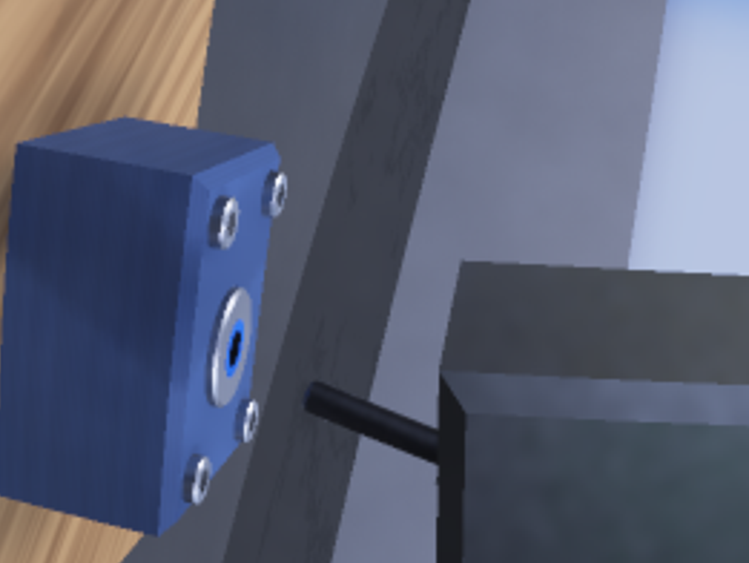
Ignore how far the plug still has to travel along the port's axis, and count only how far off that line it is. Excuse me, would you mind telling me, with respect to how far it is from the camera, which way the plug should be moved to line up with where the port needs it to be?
Nearer the camera
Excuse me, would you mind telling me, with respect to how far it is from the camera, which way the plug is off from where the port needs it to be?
Too far from the camera
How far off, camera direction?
2.2 mm too far from the camera.
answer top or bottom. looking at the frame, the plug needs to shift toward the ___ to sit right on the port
top
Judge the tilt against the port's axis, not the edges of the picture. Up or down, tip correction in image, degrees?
Down 11°
